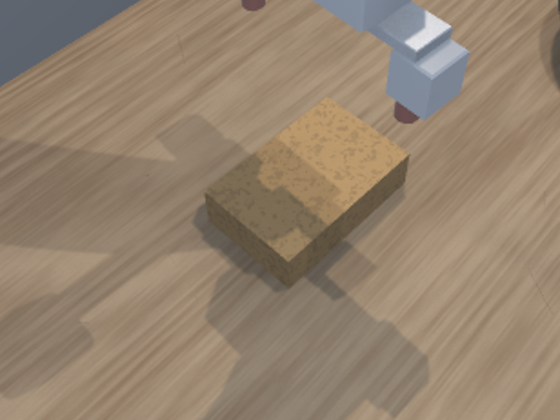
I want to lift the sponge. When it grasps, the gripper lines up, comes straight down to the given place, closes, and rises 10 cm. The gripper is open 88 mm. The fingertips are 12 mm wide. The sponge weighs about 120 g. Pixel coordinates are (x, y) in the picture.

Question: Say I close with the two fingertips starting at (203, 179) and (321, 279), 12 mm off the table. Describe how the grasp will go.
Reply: It's held firmly, and lifts cleanly.
